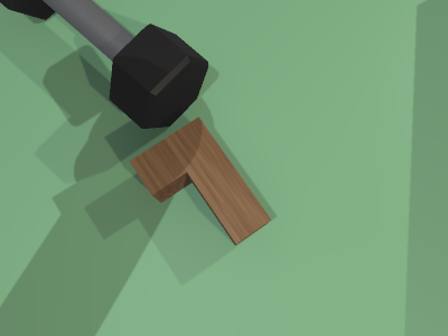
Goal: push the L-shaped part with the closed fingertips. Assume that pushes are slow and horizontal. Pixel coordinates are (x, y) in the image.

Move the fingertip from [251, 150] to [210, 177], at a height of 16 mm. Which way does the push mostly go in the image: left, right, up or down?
left

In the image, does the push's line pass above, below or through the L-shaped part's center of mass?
Through it

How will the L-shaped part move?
It slides along with almost no turn.
